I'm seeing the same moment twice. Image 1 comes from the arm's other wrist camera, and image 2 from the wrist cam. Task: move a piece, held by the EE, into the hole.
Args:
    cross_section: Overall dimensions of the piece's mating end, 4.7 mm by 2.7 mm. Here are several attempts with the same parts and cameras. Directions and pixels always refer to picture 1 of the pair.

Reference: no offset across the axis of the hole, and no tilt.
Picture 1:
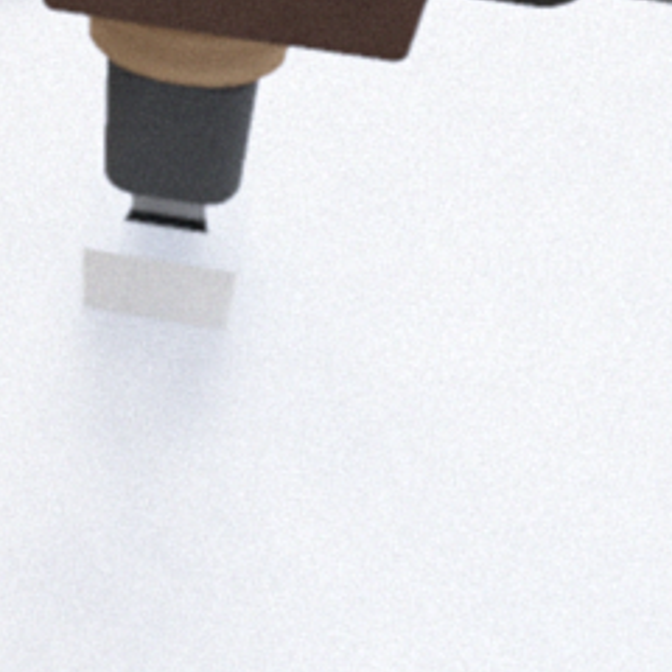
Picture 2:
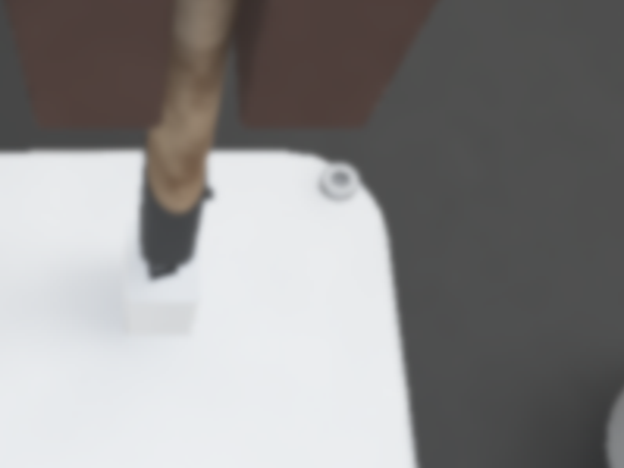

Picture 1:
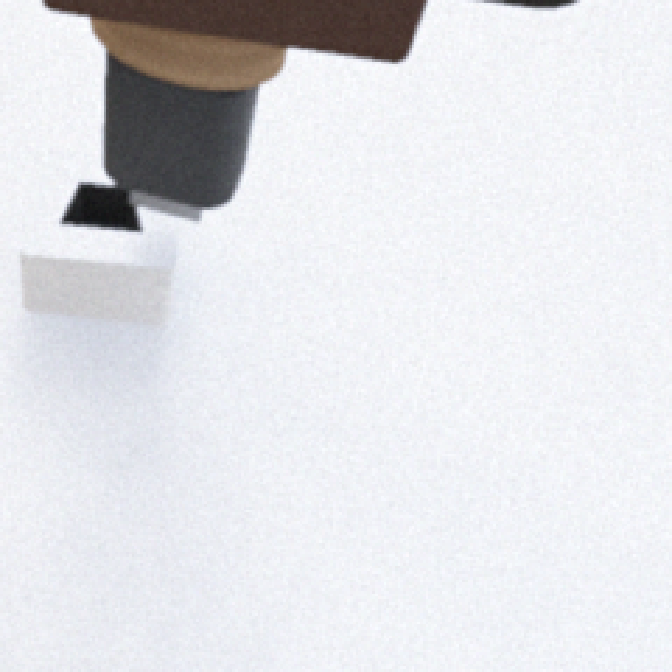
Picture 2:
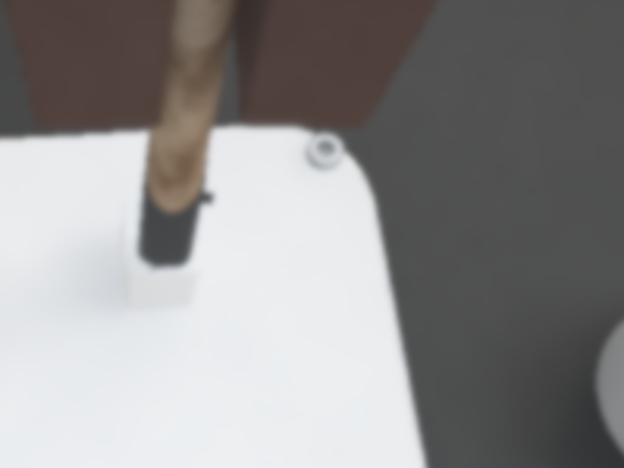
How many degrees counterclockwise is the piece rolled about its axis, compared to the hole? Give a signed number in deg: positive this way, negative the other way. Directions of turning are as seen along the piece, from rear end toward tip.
-11
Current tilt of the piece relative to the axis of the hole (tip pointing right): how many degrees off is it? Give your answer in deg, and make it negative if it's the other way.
0
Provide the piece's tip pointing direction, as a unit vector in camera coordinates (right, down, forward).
[0.00, 0.37, 0.93]

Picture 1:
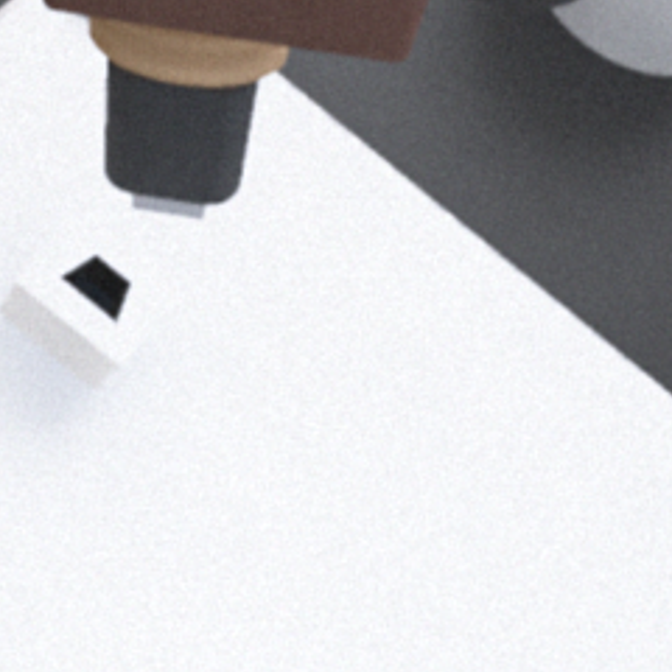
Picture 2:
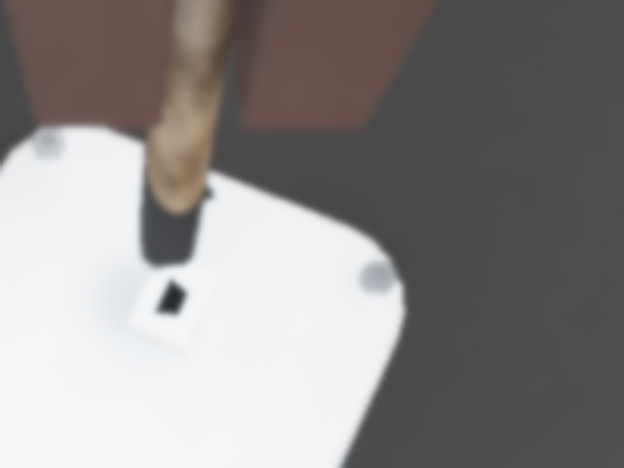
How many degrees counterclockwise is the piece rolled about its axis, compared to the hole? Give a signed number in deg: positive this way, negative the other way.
26
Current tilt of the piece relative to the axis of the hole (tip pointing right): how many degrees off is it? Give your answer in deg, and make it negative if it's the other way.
11
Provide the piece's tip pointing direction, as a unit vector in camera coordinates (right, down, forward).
[0.00, 0.37, 0.93]

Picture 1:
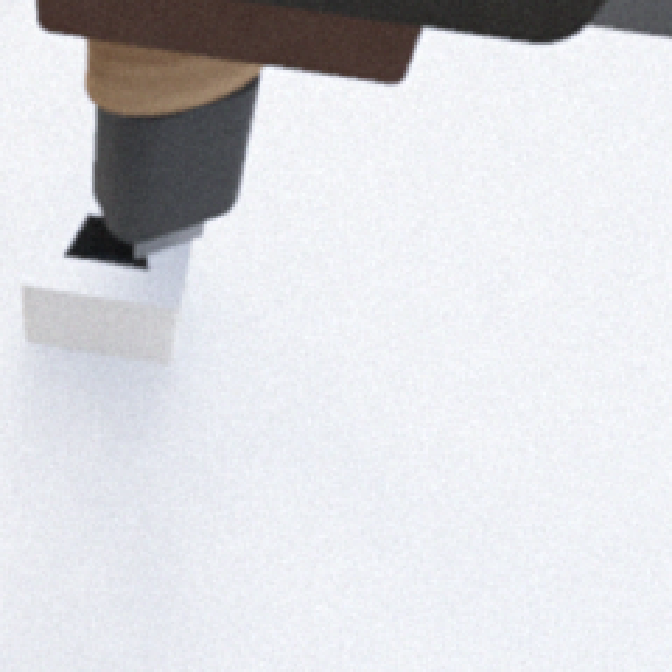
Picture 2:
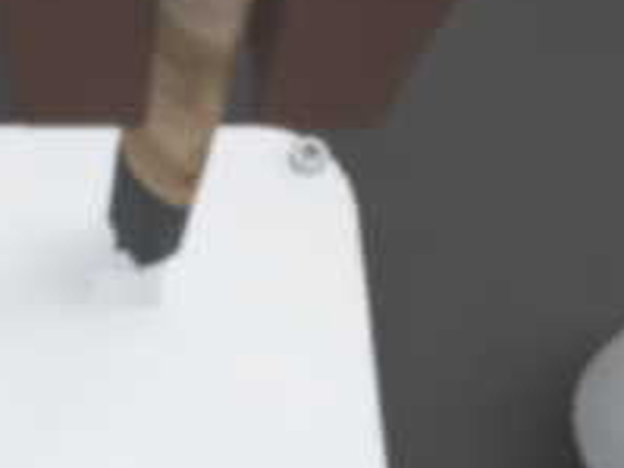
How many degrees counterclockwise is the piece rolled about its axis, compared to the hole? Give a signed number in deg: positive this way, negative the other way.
32
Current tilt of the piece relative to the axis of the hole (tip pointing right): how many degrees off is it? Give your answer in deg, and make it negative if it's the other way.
-1
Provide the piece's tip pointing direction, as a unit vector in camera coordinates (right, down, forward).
[-0.01, 0.42, 0.91]
